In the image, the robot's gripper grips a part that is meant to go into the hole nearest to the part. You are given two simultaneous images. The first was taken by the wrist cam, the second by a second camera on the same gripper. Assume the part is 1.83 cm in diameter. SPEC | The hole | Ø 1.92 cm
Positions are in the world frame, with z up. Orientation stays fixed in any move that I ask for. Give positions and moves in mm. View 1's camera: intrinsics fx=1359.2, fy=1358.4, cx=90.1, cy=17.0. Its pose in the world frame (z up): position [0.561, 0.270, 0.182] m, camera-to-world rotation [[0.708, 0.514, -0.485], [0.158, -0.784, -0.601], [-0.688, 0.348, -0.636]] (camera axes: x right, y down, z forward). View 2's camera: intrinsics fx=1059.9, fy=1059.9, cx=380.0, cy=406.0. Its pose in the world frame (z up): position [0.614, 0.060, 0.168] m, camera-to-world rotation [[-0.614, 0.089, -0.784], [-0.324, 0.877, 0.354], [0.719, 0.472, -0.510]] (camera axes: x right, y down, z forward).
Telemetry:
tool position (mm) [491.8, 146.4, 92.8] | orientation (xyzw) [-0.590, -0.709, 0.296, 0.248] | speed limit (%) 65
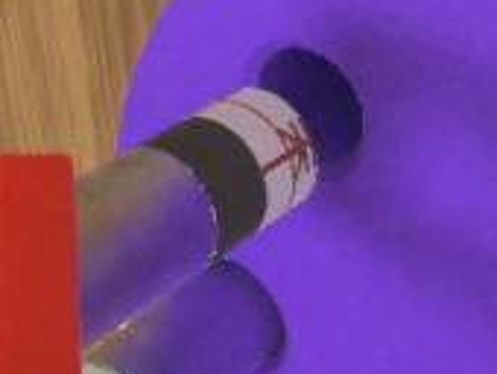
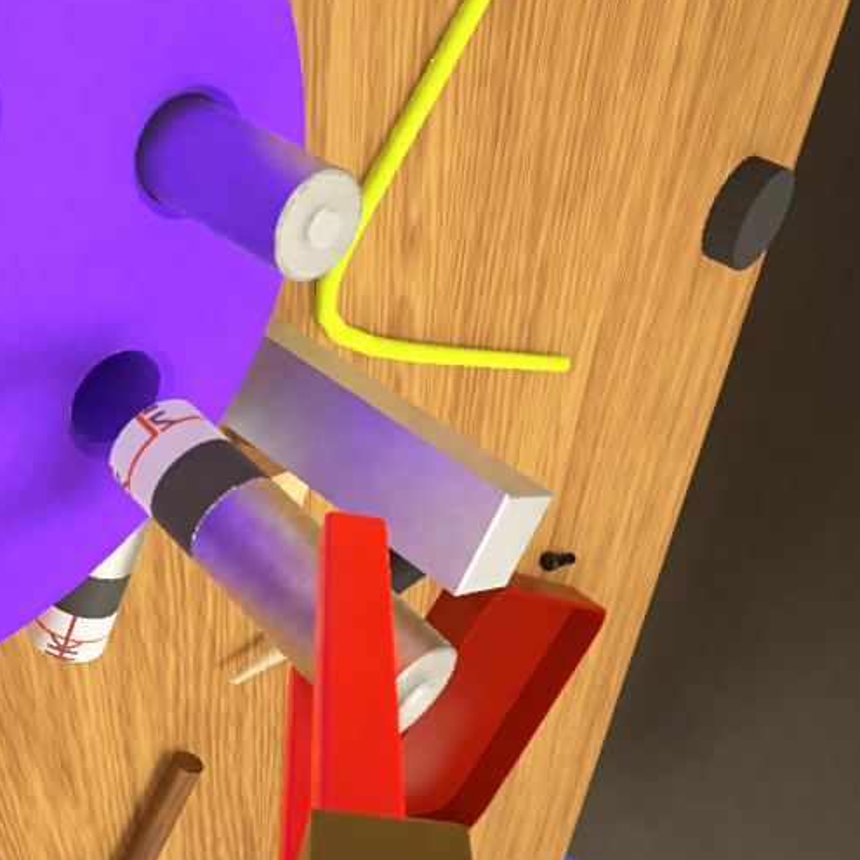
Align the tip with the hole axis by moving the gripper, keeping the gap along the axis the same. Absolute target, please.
[489.7, 145.3, 92.8]
